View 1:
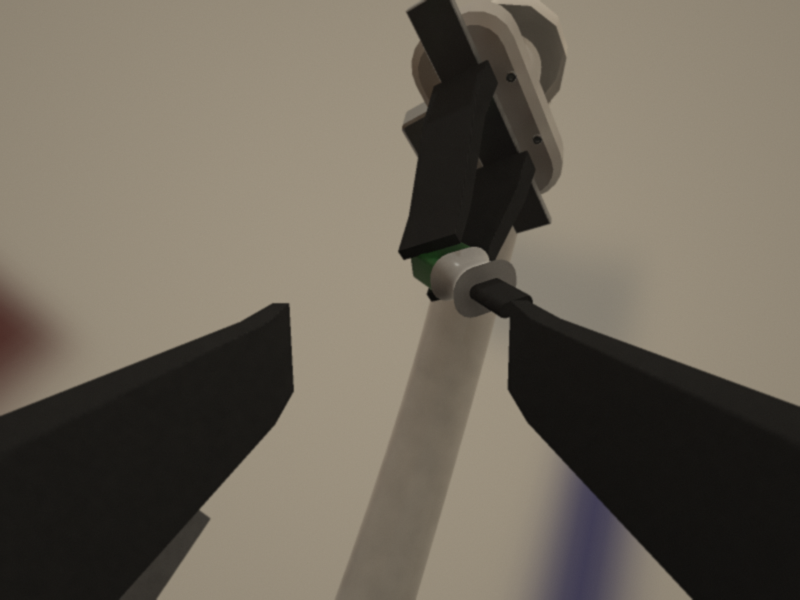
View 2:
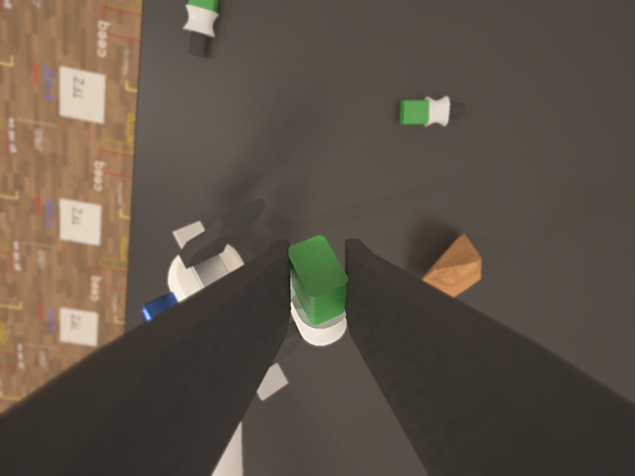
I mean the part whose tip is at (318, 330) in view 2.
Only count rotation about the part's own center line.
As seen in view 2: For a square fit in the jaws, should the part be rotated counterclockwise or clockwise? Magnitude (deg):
24 deg clockwise
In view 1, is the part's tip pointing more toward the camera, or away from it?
toward
